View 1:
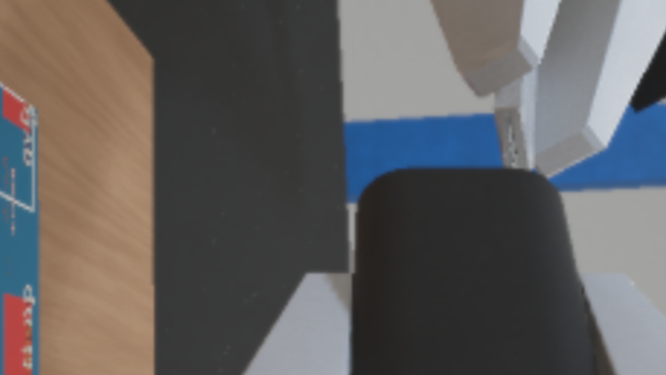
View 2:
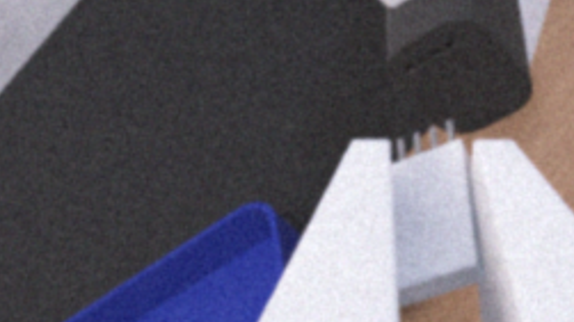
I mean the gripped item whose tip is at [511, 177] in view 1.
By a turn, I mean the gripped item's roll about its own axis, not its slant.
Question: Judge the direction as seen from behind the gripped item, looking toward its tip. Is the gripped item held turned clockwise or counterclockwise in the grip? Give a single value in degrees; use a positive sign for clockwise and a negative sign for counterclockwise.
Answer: -25

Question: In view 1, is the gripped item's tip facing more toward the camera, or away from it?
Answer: Toward

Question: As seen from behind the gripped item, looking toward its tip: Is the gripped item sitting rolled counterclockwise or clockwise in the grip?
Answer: Counterclockwise

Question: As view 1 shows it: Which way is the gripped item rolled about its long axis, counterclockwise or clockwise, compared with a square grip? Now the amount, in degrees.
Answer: 25° clockwise
